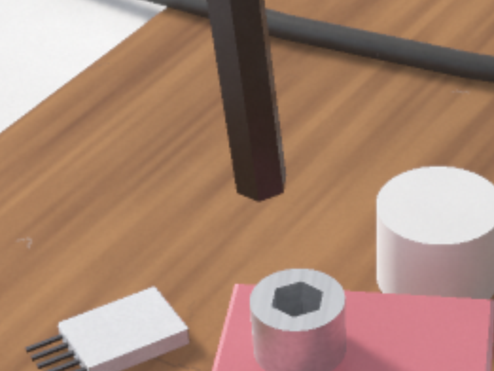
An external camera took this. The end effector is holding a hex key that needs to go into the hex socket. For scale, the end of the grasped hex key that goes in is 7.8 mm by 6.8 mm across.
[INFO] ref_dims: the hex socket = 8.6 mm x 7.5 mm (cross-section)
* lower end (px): (261, 186)
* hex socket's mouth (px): (297, 299)
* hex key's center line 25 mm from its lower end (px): (242, 44)
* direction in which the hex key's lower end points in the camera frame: [0.02, 0.69, 0.72]
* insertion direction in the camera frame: [-0.02, 0.74, 0.67]
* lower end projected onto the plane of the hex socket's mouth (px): (270, 305)
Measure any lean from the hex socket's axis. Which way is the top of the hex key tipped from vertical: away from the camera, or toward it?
toward
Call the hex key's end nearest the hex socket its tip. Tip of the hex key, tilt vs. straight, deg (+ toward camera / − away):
-4°
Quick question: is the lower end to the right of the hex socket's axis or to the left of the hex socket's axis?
left
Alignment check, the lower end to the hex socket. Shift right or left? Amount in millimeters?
right, 4.2 mm
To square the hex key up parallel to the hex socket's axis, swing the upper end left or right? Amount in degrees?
right, 3°
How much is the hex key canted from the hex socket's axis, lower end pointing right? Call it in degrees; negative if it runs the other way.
+3
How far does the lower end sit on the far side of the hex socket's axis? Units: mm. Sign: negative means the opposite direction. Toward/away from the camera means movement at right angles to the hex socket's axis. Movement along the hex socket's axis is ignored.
-1.1
